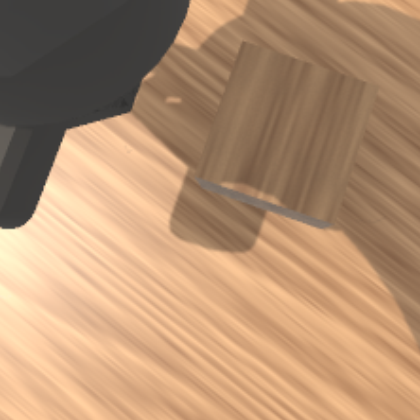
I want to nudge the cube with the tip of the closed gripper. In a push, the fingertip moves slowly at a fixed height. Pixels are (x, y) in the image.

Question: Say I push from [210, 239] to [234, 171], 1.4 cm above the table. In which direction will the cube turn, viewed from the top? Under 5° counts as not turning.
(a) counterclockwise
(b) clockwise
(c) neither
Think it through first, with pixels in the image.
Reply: In the image, it goes mostly up.
The center of mass is at [284, 141]. Projected to the push's height, it's at [283, 145].
The push's line passes left of the center of mass.
Pushing up, left of the center of mass, turns it clockwise.
Answer: b
